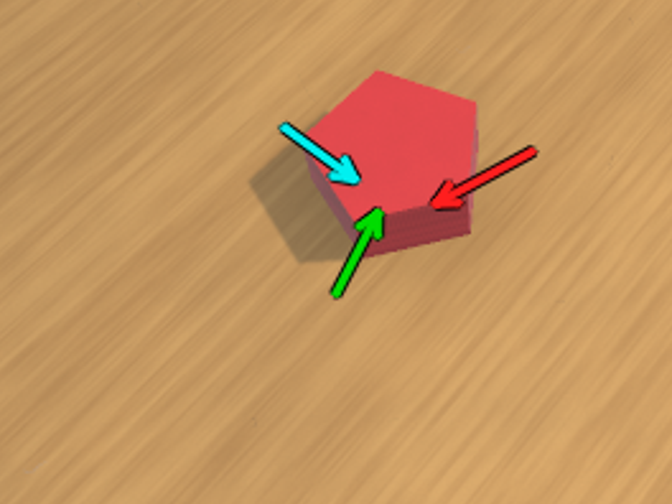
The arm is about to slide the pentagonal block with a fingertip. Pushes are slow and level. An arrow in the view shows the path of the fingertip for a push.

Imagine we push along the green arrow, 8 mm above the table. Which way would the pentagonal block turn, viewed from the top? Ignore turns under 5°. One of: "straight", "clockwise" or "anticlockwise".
straight
